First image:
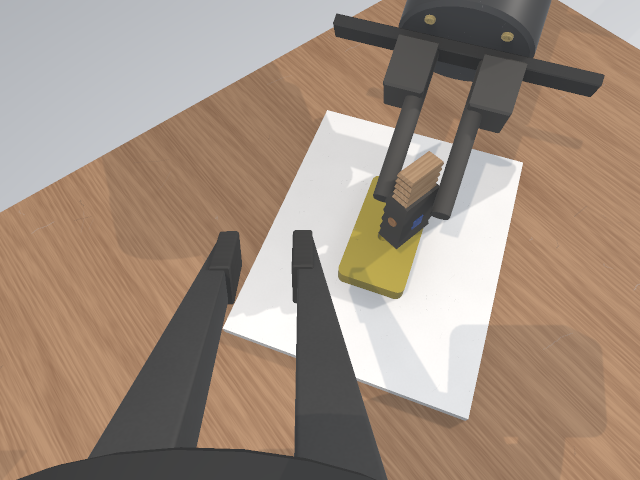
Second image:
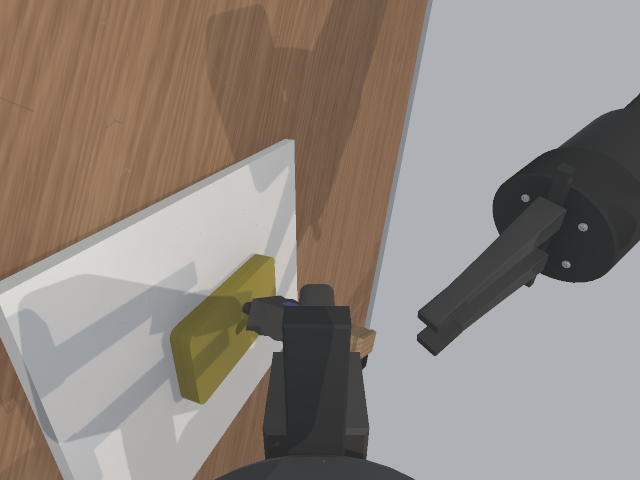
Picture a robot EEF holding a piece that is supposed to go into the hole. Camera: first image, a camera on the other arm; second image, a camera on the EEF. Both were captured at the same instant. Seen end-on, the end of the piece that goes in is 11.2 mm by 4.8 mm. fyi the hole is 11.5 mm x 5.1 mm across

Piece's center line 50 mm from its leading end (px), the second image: (358, 342)
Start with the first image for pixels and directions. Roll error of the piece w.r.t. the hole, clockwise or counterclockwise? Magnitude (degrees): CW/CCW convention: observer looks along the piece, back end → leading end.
Clockwise, 29°
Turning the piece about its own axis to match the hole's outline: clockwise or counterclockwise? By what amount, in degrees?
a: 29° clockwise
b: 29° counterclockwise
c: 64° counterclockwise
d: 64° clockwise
b
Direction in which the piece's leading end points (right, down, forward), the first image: [-0.01, 0.53, 0.85]
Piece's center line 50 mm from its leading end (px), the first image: (419, 172)
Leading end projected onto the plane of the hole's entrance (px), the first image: (400, 239)
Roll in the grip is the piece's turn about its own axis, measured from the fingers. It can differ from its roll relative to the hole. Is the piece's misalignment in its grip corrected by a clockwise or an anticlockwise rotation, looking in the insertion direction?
Anticlockwise
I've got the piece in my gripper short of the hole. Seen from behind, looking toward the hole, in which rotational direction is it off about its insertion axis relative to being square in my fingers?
Clockwise
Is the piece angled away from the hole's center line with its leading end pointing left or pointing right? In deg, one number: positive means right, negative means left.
0
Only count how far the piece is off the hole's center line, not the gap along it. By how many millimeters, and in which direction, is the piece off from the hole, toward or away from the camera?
2 mm toward the camera
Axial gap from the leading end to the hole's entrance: 3 mm
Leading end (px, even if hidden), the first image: (401, 236)
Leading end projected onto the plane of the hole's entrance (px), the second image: (243, 305)
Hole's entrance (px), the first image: (384, 231)
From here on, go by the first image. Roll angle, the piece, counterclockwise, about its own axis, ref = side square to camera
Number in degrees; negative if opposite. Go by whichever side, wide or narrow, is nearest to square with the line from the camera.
-30
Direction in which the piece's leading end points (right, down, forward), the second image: [-0.90, -0.21, 0.38]
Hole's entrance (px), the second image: (242, 324)
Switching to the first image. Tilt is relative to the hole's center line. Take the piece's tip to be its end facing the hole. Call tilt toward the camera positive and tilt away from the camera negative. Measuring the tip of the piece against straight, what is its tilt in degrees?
+4°
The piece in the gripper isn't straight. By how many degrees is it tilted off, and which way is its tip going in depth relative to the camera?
4°, tip toward the camera
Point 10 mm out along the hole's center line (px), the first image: (386, 221)
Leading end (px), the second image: (249, 306)
